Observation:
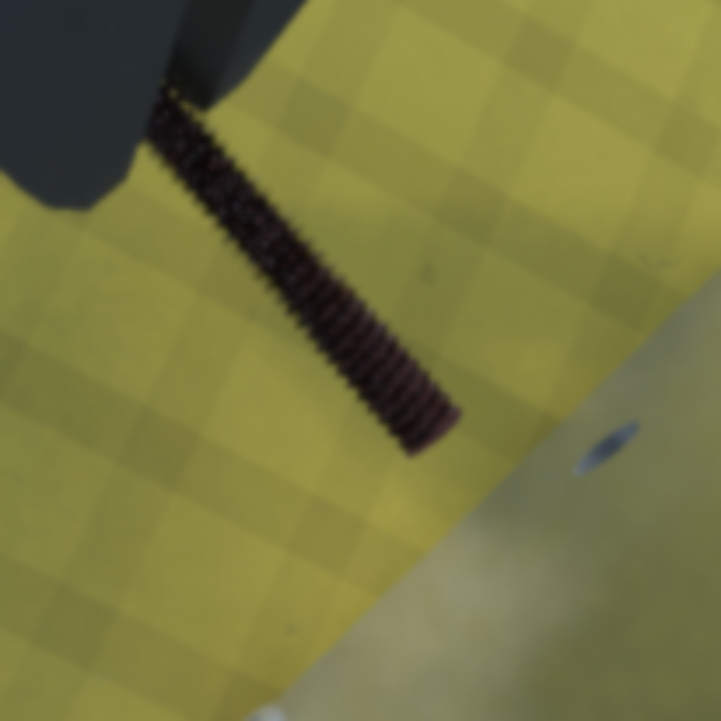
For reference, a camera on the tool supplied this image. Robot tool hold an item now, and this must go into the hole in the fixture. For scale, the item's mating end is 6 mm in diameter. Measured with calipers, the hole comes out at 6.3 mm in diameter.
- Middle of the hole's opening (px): (606, 448)
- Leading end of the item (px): (435, 435)
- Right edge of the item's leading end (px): (464, 411)
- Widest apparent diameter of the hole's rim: 81 px
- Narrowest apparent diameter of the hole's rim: 19 px
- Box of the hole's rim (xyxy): [574, 422, 639, 473]
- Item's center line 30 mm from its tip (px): (183, 143)
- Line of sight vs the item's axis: 80°
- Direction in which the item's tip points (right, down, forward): [0.66, 0.75, 0.07]
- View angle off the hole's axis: 76°
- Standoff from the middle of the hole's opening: 9.8 mm
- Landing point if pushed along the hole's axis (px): (515, 529)
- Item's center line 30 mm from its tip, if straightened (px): (186, 140)
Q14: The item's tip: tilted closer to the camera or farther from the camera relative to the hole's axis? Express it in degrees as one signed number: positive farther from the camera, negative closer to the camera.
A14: 0
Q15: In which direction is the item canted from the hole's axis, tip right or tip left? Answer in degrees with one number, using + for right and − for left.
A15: 1
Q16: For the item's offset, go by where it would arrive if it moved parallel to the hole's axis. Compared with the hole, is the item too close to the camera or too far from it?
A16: Too close
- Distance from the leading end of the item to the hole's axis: 9.8 mm
